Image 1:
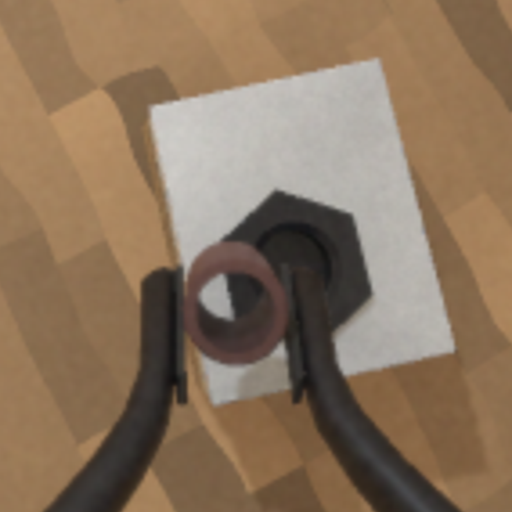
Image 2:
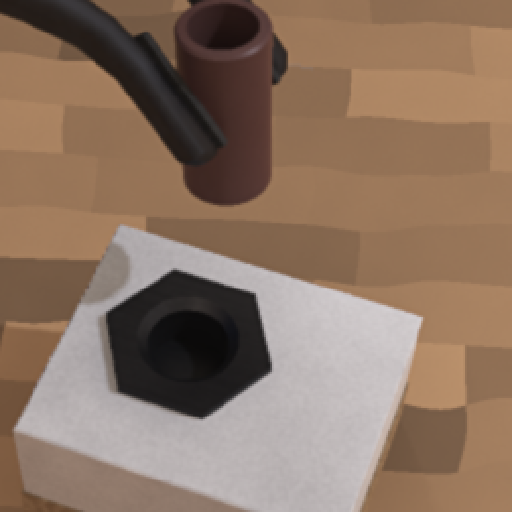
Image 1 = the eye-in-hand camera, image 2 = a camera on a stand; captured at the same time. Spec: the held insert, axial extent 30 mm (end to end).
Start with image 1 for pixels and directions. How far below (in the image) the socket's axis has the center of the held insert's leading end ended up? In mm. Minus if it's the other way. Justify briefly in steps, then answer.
Tip at (230, 285), socket at (295, 268)
Gap along the axis ≈ 28.0 mm
Pushed straight in, it lands at (219, 280)
Its miss has a component of 11.7 px toward the bottom of the picture
Scale that way ≈ 5.31 px/mm
Offset = 11.7 / 5.31 = 2.2 mm
=> 2.2
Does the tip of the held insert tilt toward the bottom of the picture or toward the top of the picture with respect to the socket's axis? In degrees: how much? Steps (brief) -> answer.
Tip at (230, 285)
20 mm back along its center line: (233, 302)
If it were straight, that would be at (240, 289)
The difference has a component of 13.2 px toward the bottom of the picture
At about 7.03 px/mm, that's 13.2 / 7.03 = 1.9 mm
Its tail end leans asin(1.9 / 20) = 5° that way, so its tip points toward the top of the picture
=> 5° up
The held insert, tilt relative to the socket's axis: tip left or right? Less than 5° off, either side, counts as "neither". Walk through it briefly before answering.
Tip at (230, 285)
20 mm back along its center line: (233, 302)
If it were straight, that would be at (240, 289)
The difference has a component of 6.9 px left
At about 6.82 px/mm, that's 6.9 / 6.82 = 1.0 mm
Its tail end leans asin(1.0 / 20) = 3° that way, so its tip points right
=> neither
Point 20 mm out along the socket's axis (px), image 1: (311, 270)
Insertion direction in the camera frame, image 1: [0.00, 0.20, 0.98]
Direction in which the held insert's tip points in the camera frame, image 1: [0.05, 0.11, 0.99]
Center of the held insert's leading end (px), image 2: (227, 174)
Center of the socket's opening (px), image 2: (188, 338)
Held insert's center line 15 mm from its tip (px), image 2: (225, 103)
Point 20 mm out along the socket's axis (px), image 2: (189, 270)
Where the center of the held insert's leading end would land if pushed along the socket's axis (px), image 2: (222, 276)
